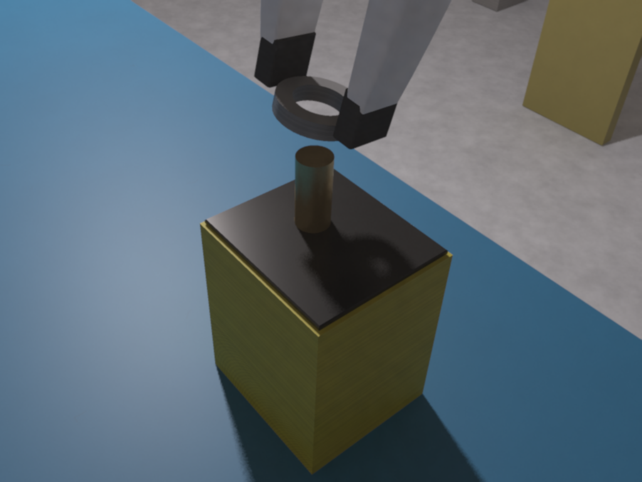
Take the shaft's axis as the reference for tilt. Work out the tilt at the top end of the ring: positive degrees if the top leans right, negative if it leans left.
+11°
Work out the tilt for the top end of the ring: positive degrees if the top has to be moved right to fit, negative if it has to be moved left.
-11°
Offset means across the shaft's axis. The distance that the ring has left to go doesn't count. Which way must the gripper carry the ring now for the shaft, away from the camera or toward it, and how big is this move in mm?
Toward the camera, 16 mm.
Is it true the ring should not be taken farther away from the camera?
Yes
